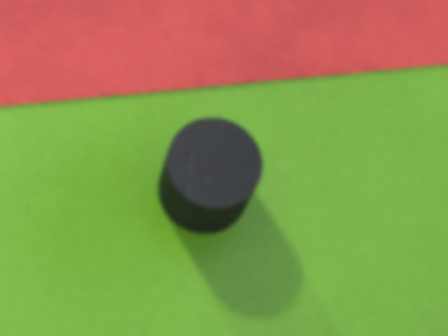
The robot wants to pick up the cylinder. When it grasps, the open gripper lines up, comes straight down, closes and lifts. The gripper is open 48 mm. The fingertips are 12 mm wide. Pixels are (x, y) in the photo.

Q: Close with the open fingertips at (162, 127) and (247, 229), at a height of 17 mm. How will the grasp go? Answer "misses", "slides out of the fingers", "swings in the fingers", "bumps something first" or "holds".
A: holds
